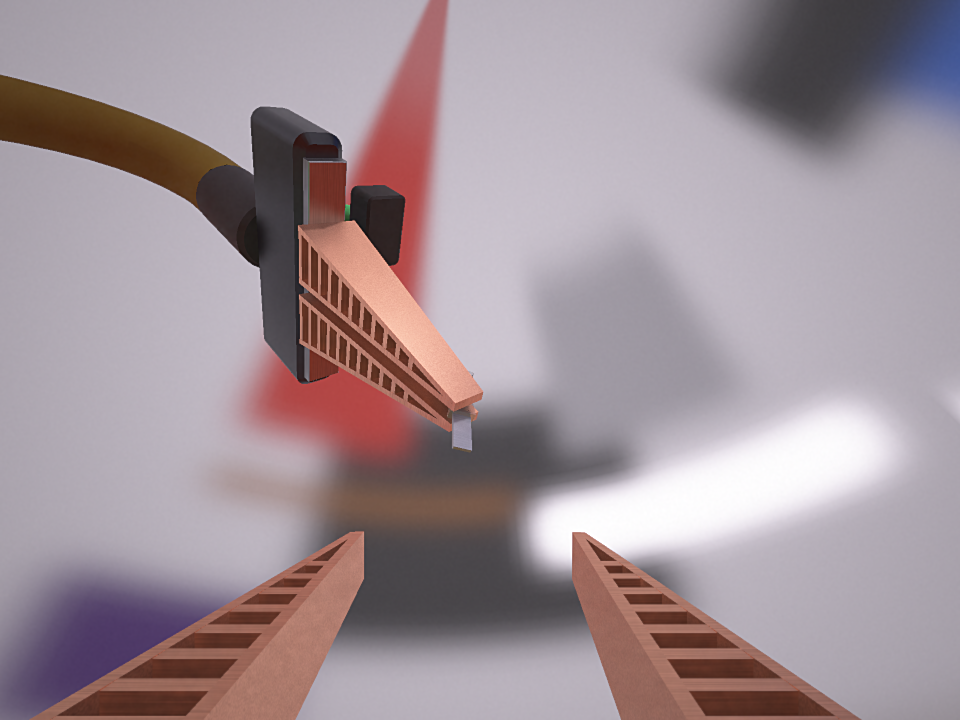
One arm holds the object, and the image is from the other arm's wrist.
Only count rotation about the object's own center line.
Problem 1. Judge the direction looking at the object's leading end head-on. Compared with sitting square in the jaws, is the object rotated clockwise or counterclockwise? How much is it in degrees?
Clockwise, 11 degrees
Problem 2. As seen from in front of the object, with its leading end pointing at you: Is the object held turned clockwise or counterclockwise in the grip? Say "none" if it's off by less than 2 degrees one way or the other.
Clockwise
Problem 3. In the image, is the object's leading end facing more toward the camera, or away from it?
Toward
